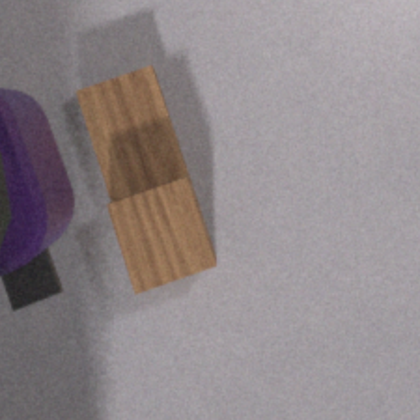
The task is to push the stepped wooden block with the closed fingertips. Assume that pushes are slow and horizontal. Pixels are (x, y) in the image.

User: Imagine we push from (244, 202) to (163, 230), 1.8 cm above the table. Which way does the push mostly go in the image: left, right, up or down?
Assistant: left

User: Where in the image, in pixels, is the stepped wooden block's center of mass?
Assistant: (151, 191)

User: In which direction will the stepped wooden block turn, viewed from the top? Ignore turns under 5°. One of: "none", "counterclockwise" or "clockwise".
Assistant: clockwise
